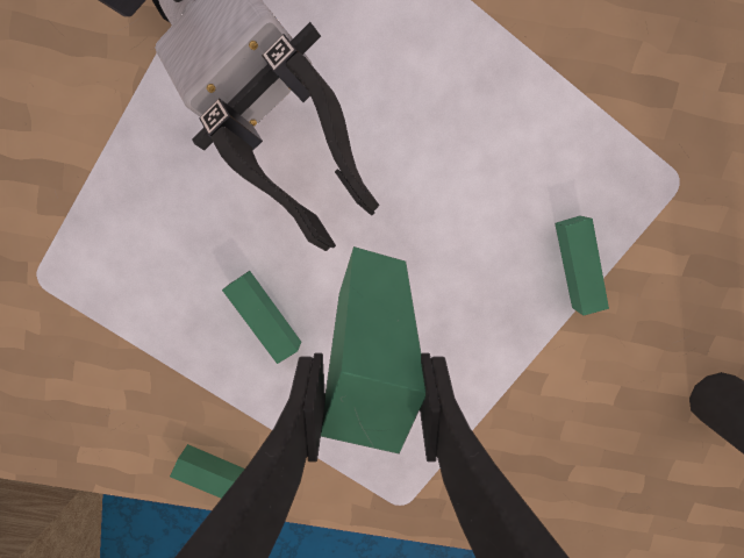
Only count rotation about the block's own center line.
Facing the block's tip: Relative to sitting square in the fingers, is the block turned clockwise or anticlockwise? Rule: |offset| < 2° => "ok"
anticlockwise

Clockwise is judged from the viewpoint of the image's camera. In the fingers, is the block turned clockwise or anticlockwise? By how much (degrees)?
17° clockwise

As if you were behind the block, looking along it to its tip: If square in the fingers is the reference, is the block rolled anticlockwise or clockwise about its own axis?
clockwise
